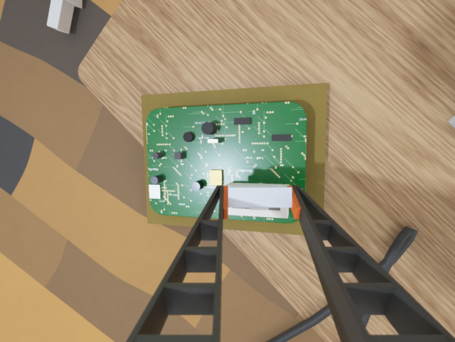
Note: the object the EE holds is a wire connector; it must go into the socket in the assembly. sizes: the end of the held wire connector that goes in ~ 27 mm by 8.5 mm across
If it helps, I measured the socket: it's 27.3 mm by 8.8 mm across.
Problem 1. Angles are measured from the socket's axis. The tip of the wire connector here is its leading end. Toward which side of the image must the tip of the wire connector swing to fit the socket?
Right
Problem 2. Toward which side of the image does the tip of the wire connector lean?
Left
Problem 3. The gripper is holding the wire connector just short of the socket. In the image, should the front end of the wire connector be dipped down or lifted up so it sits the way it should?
up
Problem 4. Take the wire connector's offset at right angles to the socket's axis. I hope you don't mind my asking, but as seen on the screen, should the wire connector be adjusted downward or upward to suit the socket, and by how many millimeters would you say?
Downward, 6 mm
